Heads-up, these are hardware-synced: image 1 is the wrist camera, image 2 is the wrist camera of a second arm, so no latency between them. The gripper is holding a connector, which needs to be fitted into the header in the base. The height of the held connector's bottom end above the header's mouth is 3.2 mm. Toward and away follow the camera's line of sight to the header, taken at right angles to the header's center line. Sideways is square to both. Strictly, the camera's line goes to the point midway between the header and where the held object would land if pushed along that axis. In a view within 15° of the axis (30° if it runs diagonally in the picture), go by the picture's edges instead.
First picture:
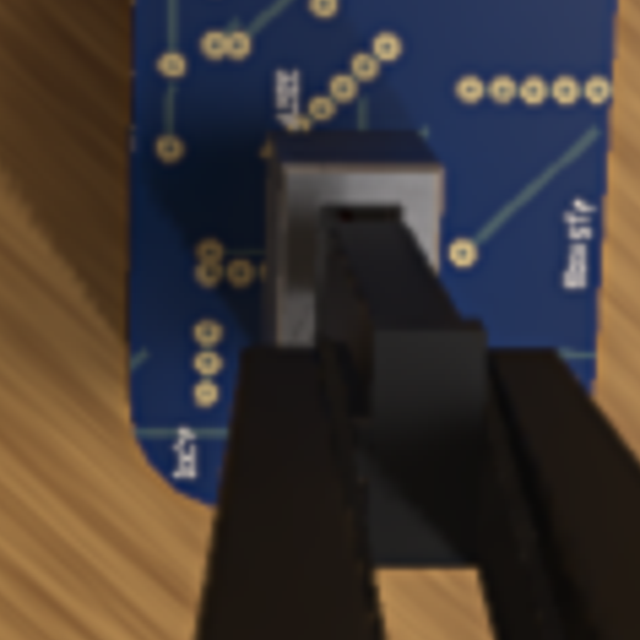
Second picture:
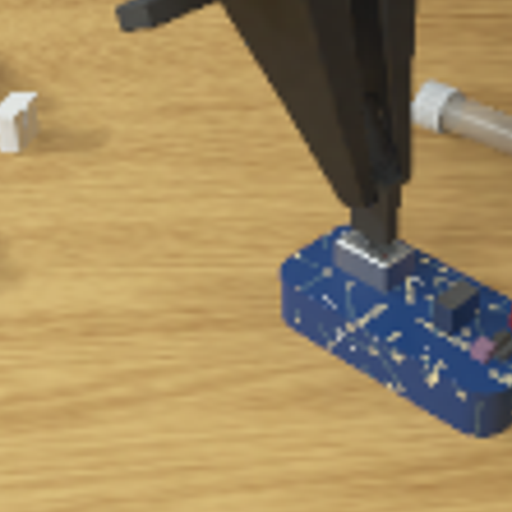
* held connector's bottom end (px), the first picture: x=366, y=310
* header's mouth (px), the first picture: x=358, y=292
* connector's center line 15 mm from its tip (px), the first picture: x=411, y=418
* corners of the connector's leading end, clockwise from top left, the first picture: x=327, y=221, x=411, y=221, x=404, y=398, x=320, y=398
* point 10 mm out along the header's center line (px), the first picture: x=384, y=356
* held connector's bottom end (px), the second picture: x=374, y=233
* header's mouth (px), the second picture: x=374, y=243
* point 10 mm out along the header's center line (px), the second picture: x=375, y=211
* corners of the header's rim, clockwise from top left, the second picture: x=348, y=239, x=364, y=229, x=400, y=248, x=385, y=258
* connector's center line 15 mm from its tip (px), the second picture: x=375, y=184
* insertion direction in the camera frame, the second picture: [-0.09, 0.73, 0.68]
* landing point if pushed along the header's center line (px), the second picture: x=374, y=243
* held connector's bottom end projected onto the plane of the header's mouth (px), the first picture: x=358, y=291
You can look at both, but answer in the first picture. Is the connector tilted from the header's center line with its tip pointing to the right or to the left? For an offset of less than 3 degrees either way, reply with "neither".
neither
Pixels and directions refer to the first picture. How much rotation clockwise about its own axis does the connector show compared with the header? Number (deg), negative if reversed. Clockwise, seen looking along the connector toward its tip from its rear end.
0.0
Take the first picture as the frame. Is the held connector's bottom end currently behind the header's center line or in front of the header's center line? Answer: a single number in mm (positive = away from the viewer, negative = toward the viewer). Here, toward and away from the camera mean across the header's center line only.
0.0
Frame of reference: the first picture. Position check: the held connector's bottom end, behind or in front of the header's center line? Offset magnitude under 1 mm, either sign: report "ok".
ok
